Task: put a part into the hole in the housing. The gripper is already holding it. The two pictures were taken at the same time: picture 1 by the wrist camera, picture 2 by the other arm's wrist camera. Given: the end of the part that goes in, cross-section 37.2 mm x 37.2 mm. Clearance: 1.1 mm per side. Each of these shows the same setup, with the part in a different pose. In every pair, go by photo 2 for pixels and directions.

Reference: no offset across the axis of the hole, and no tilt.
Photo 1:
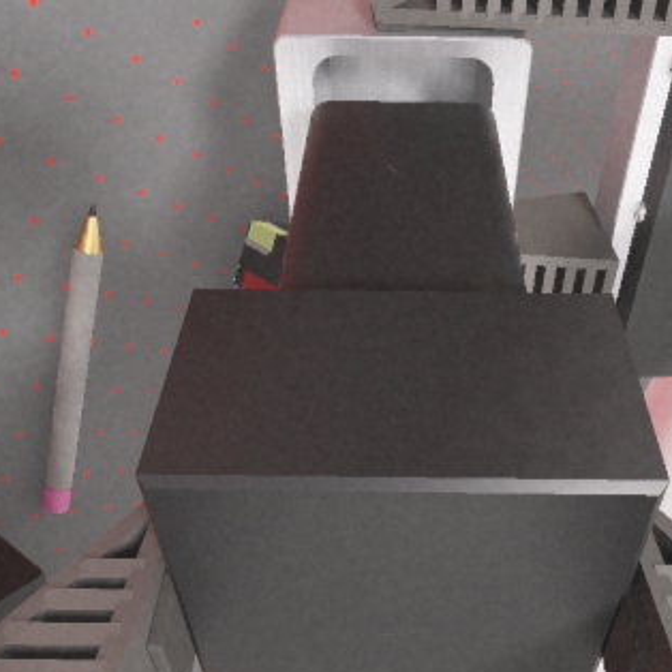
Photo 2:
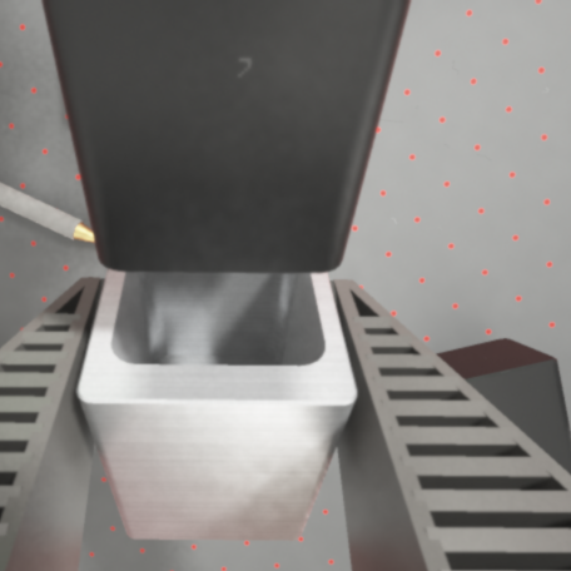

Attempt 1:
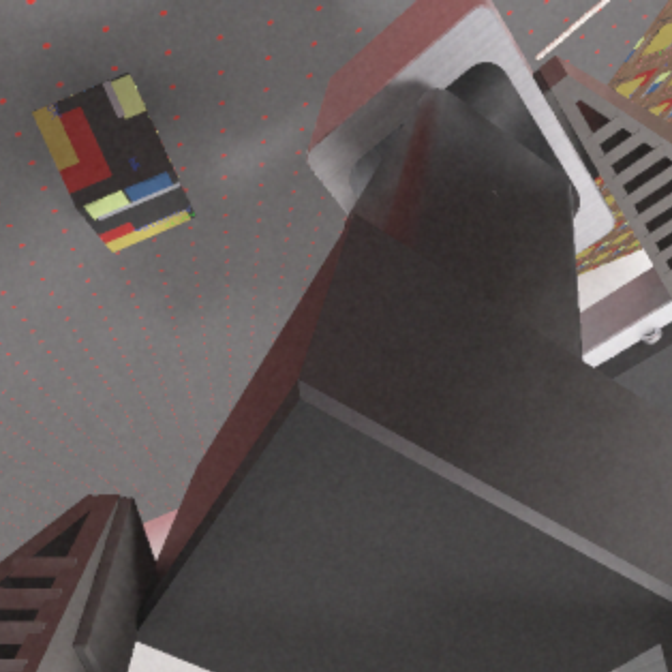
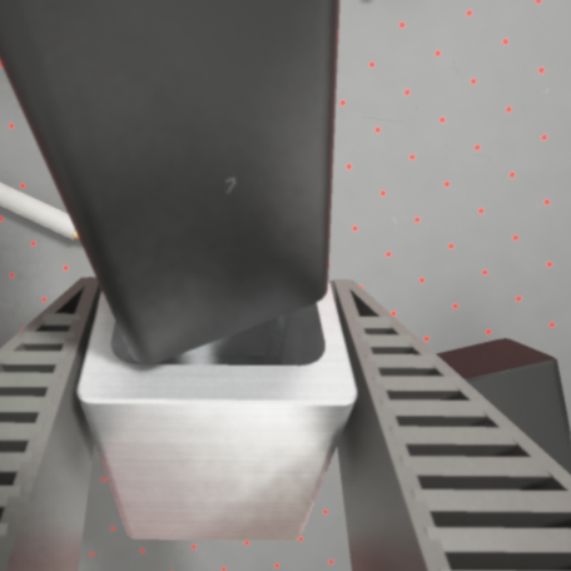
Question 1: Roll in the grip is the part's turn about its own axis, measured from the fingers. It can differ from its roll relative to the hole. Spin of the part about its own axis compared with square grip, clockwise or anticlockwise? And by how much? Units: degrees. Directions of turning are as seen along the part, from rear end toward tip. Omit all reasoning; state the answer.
Clockwise, 31°
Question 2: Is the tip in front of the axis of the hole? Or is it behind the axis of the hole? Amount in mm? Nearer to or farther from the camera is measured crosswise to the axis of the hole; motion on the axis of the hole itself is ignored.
0 mm
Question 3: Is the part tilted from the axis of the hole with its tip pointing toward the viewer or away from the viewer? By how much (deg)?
Away, 1°
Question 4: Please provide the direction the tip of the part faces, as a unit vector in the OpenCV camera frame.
[0.15, 0.69, 0.71]
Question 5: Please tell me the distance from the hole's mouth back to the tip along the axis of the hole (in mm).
4 mm

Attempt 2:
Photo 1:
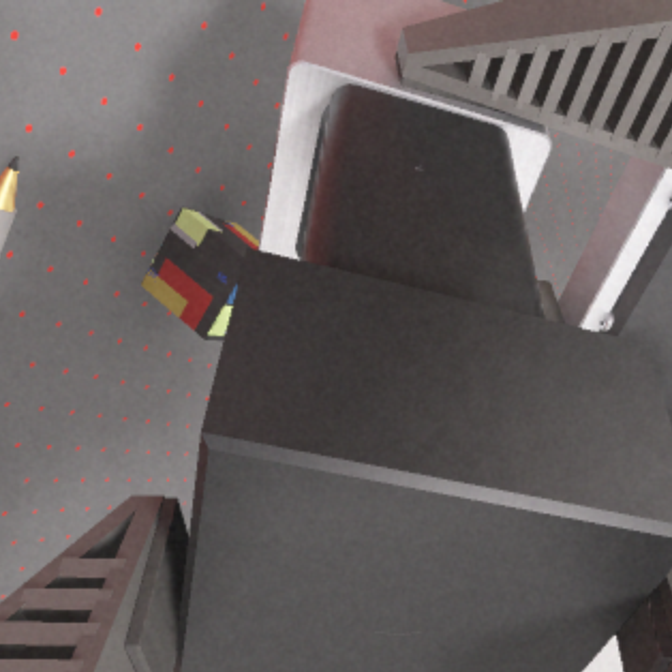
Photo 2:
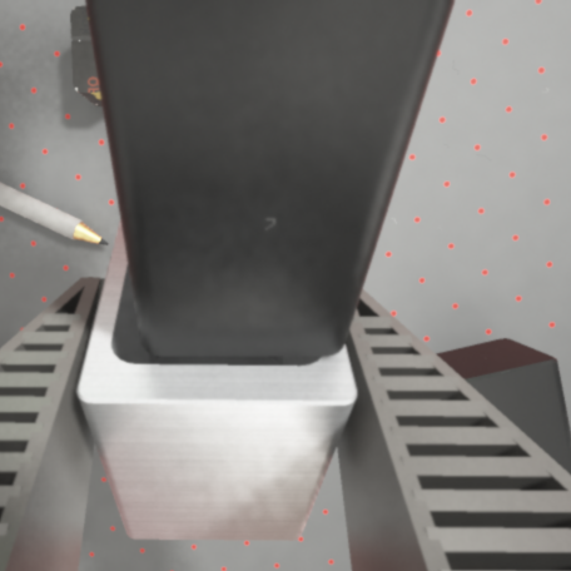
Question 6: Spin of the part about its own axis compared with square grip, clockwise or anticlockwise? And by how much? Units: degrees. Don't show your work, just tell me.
Clockwise, 15°
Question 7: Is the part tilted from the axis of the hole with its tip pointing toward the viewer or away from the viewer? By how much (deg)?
0°
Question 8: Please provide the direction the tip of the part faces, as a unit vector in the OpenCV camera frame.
[-0.01, 0.71, 0.71]
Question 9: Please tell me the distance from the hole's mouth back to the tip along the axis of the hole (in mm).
0 mm

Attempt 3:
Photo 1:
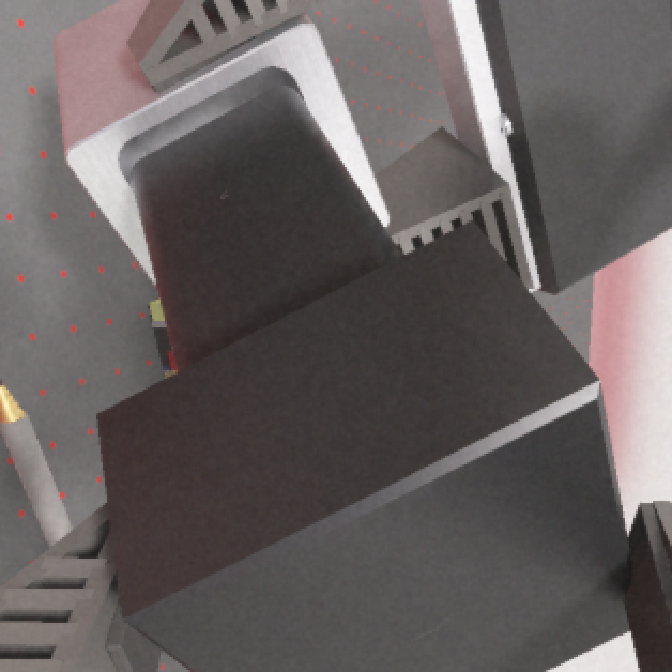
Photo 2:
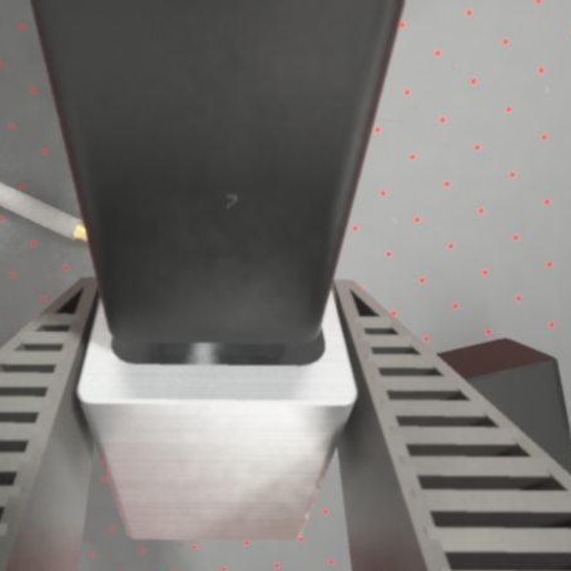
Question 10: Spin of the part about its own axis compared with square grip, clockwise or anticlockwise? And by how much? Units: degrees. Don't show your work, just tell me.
Anticlockwise, 20°
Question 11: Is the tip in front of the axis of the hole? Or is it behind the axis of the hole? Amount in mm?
0 mm
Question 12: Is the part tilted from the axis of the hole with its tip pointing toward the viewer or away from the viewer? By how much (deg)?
Away, 1°
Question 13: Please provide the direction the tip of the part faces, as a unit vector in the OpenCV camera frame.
[0.00, 0.70, 0.71]
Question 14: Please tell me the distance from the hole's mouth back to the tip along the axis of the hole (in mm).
4 mm

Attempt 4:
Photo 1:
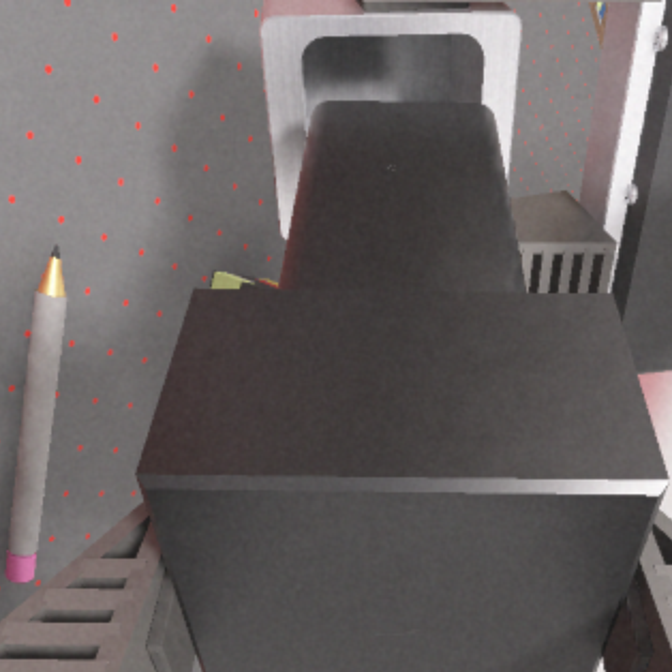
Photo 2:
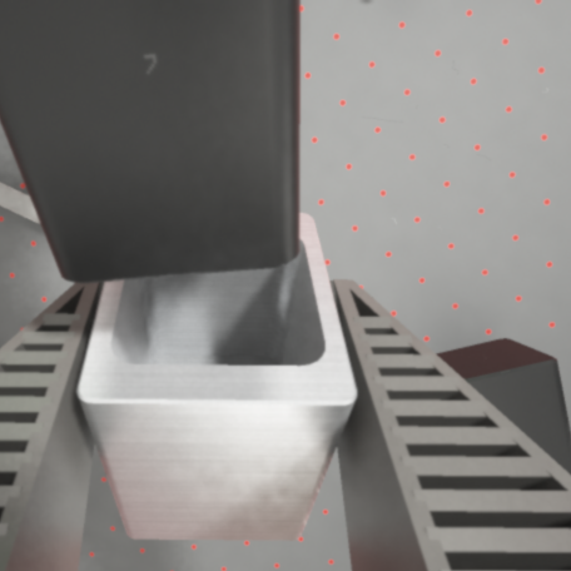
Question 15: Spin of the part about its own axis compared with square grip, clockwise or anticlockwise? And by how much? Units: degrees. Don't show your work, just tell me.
0°
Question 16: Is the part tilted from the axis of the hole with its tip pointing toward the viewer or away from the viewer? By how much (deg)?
Toward, 6°
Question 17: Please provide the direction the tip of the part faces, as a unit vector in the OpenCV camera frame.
[0.11, 0.77, 0.62]
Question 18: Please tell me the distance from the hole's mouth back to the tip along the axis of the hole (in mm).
17 mm
